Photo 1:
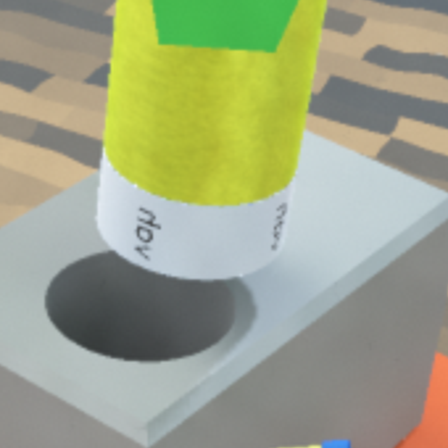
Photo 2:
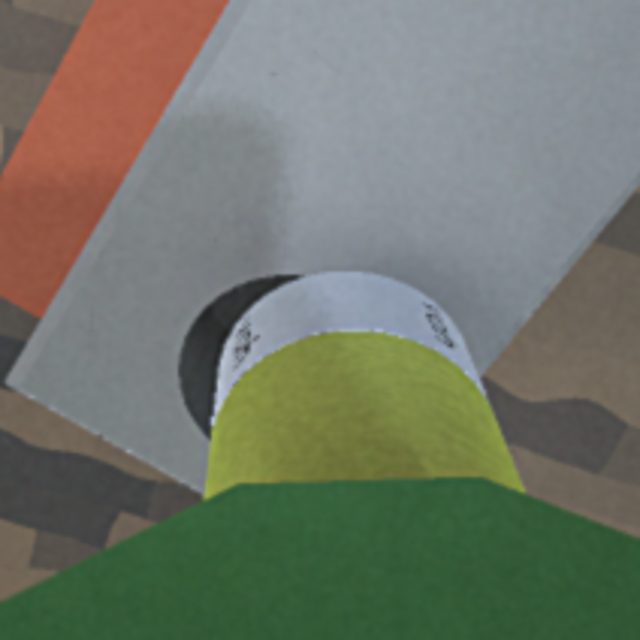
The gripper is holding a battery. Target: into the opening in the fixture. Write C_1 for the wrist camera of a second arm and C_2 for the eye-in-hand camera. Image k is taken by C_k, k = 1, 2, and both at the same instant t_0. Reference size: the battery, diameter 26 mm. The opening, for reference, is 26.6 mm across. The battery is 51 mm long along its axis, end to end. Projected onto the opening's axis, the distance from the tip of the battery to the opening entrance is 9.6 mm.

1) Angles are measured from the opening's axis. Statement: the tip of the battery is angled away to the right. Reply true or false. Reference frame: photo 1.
false

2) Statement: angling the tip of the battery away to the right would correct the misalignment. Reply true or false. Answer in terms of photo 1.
true

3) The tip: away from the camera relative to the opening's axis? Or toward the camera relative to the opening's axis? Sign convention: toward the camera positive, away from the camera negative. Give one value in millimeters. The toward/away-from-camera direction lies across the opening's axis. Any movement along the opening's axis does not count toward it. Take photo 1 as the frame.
-5.3

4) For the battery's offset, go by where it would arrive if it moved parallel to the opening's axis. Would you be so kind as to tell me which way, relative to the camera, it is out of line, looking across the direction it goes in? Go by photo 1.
Away from the camera
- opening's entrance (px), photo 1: (140, 303)
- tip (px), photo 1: (190, 227)
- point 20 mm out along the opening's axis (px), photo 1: (149, 179)
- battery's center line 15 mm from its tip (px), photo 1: (203, 132)
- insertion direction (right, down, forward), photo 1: [-0.06, 0.77, 0.64]
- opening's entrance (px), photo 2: (291, 378)
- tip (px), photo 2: (343, 384)
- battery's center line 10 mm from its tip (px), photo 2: (352, 445)
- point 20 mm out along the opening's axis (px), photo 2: (286, 498)
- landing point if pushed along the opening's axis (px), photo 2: (340, 336)
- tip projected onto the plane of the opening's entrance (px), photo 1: (185, 284)

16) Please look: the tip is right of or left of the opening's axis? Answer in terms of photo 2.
right

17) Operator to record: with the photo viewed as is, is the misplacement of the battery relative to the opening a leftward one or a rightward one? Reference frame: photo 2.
Rightward
